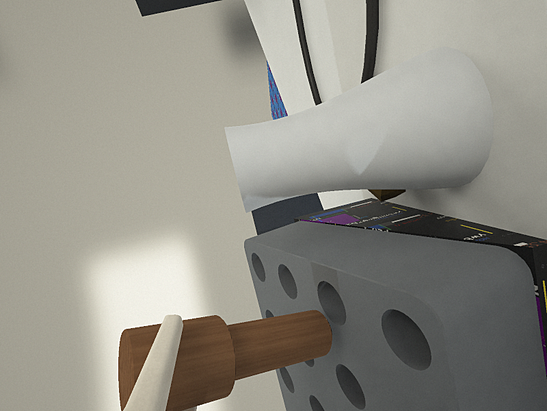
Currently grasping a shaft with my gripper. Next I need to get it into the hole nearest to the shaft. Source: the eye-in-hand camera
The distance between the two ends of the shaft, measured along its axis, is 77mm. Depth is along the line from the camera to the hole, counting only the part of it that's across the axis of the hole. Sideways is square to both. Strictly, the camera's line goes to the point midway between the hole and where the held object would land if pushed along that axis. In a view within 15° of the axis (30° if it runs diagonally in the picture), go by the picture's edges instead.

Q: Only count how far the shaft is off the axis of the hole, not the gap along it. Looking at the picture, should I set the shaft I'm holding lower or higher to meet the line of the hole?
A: higher
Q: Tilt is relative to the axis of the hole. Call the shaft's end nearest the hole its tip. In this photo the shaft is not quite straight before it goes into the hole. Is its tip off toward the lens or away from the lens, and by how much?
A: Away from the lens, 15.1°
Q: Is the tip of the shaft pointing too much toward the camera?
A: No
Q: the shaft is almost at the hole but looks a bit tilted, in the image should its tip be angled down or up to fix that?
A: its tip should be angled up.
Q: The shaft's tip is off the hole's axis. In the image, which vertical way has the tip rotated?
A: Down
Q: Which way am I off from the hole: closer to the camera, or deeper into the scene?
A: Deeper into the scene.
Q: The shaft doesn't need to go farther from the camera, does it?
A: No, it doesn't.
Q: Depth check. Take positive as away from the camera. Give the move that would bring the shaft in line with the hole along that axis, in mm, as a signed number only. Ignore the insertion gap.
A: -8.3
